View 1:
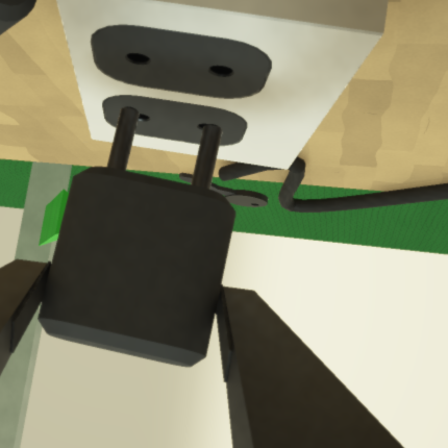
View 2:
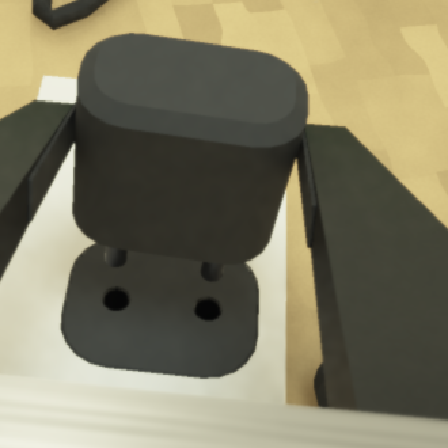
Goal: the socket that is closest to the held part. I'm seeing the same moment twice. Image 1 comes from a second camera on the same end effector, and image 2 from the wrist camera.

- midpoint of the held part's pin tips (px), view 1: (171, 118)
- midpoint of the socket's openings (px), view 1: (179, 65)
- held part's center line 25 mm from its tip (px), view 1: (147, 224)
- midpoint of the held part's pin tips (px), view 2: (163, 266)
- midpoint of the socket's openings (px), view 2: (161, 303)
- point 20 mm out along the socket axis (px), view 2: (166, 243)
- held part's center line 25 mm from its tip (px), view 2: (176, 188)
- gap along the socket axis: 0.0126 m
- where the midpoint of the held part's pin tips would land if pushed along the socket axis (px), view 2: (160, 303)
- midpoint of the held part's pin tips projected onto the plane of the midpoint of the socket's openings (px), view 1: (180, 65)

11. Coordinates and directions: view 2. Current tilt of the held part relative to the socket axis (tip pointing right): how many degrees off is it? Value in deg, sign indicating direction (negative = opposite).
-3

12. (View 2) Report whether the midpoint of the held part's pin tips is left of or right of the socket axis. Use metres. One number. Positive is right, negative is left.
-0.0003

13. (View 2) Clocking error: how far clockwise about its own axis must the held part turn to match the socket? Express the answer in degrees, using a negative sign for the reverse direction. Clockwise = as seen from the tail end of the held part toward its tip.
-1

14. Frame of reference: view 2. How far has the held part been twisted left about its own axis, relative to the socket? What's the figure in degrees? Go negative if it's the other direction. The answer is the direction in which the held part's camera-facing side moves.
1

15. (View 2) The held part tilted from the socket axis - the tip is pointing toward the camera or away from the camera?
away

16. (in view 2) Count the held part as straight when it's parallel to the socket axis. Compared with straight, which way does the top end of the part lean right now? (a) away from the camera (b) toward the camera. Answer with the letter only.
b

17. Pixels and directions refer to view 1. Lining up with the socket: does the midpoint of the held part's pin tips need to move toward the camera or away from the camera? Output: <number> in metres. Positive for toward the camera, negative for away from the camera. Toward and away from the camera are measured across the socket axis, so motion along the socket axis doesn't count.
0.0000

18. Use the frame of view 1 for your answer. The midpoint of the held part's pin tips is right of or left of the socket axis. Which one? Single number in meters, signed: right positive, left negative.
0.0003
